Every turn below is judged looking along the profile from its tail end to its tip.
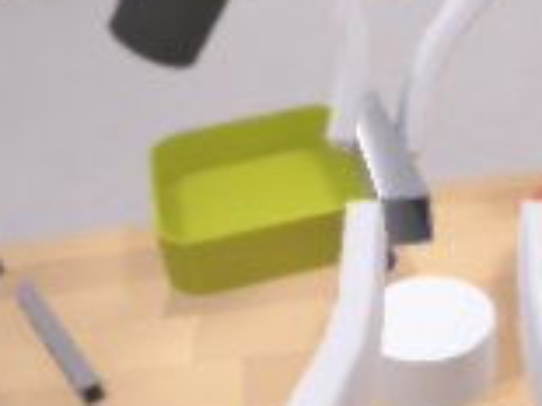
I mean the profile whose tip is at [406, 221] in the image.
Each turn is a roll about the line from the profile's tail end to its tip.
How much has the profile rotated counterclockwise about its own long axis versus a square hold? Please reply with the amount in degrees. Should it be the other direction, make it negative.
-17

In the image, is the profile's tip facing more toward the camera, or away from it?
toward

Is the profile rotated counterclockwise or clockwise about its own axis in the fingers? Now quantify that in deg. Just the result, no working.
clockwise, 17°
